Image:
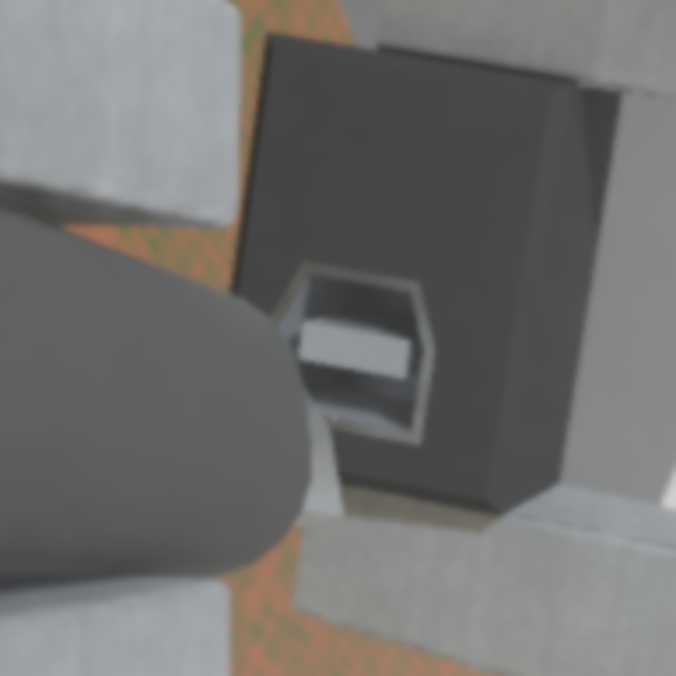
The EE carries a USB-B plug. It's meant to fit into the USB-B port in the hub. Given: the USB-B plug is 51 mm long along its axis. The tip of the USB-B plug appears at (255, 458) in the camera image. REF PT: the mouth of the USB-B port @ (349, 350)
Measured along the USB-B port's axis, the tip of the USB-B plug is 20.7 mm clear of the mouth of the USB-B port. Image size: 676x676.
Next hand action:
Tilt the USB-B plug's rear end 9.6 degrees down in the image and 3.7 degrees farther from the camera, pivoting on its tip. Turn it 21.3 degrees clockwise, as seen from its rear end. Shift the USB-B plug 4 mm up in the image and 1 mm farther from the camera. Then push it straight in.

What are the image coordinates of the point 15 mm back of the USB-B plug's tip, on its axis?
(141, 435)

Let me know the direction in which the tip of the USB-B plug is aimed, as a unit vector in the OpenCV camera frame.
[0.12, 0.07, 0.99]

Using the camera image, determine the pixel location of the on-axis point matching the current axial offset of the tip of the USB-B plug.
(221, 379)

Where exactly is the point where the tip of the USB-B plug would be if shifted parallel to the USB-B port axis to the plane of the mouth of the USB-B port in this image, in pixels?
(378, 417)
